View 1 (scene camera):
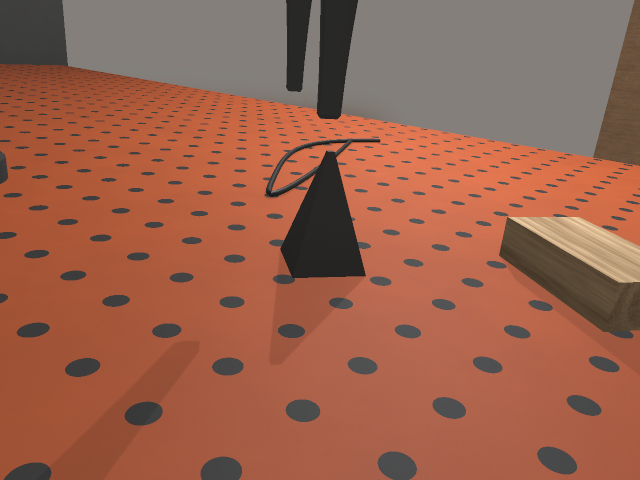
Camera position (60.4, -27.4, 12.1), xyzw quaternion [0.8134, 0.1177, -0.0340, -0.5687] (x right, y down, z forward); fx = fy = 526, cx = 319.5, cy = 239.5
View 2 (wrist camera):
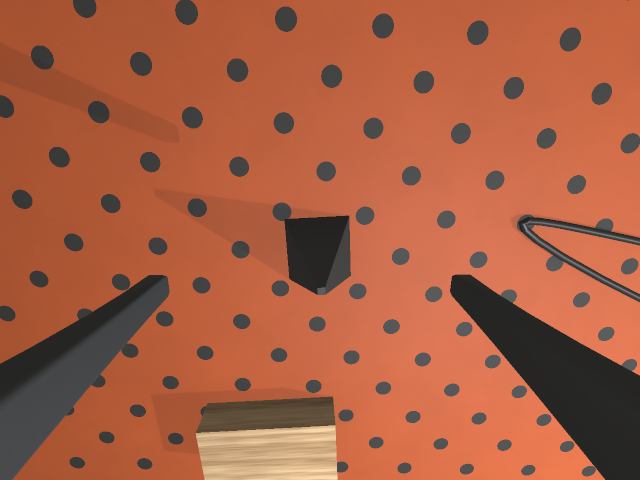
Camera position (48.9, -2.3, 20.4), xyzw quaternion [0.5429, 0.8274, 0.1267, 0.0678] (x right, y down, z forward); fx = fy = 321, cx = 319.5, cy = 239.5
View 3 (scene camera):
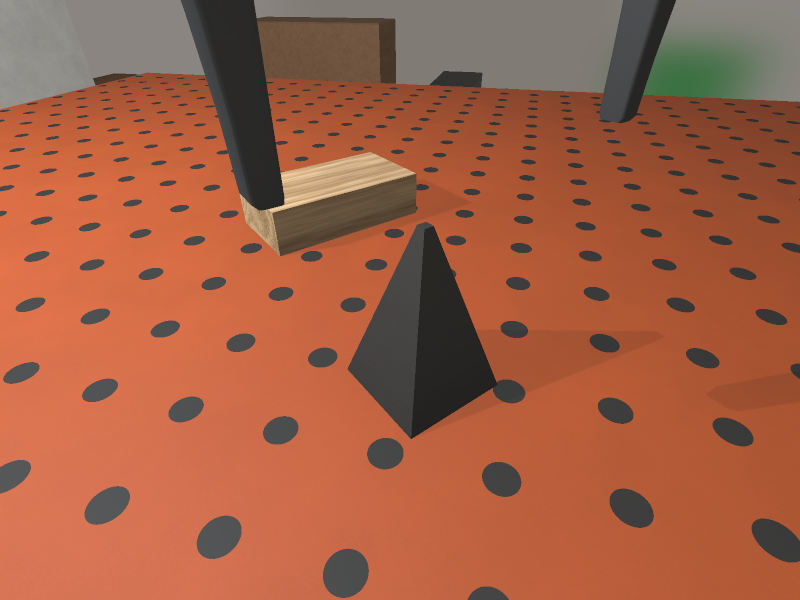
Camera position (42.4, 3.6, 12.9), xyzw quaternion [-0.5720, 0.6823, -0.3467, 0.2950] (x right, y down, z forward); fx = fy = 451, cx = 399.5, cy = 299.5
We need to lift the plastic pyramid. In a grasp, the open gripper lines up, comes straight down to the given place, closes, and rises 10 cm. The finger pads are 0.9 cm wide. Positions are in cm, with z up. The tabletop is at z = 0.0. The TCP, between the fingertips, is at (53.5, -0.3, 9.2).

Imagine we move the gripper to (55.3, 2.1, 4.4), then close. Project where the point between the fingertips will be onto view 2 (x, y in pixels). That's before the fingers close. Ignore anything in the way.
(339, 291)

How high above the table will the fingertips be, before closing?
4.4 cm

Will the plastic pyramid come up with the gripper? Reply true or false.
false

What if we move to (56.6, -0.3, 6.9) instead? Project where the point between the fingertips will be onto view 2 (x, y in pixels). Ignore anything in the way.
(287, 319)
